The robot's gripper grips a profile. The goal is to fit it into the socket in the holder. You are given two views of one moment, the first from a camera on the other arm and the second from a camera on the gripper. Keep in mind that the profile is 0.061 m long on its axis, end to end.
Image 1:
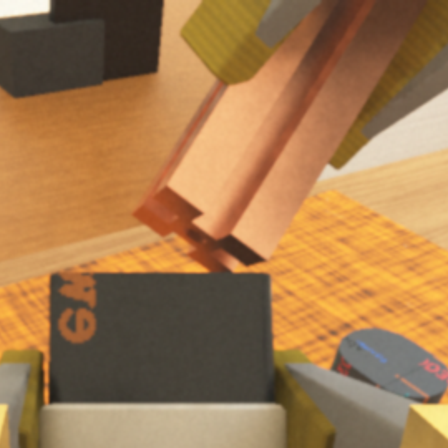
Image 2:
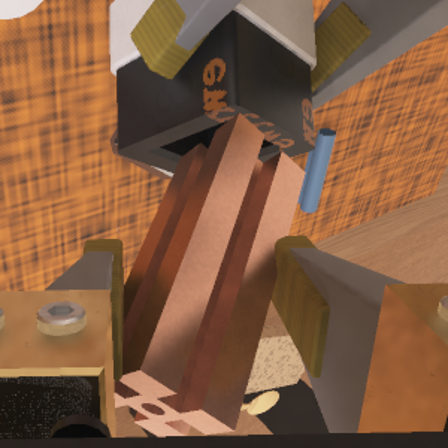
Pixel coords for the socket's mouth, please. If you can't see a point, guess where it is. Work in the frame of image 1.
(149, 301)

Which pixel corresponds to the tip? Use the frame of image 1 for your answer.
(194, 235)

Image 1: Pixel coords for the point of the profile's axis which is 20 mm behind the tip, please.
(254, 139)

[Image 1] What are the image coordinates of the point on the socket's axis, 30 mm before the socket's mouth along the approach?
(148, 147)

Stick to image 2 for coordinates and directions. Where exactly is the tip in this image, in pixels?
(240, 165)

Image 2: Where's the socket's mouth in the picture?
(216, 150)

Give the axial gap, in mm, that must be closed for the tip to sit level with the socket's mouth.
8.4 mm

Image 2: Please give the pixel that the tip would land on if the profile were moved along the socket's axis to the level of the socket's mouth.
(239, 129)

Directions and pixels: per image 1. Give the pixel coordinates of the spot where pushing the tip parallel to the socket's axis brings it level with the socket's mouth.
(195, 284)

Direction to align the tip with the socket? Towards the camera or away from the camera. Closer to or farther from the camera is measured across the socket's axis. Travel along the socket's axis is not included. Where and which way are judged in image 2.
away

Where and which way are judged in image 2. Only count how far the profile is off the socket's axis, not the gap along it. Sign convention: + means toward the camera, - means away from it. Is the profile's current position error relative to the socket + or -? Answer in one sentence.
The error is +.

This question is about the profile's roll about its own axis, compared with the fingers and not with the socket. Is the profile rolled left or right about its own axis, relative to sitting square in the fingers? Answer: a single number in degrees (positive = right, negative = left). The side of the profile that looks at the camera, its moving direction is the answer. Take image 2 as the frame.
35

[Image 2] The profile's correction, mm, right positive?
-5.5 mm

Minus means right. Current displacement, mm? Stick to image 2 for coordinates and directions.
-5.5 mm

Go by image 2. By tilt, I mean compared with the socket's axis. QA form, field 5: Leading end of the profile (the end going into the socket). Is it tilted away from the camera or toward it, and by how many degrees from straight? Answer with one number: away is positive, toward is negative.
28°

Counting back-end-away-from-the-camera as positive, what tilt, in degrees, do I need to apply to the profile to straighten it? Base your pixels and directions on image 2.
28 degrees

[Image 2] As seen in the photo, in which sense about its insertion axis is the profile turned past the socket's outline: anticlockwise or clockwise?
anticlockwise

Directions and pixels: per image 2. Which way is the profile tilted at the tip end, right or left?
Right

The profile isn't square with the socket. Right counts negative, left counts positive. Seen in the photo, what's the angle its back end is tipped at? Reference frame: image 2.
16°
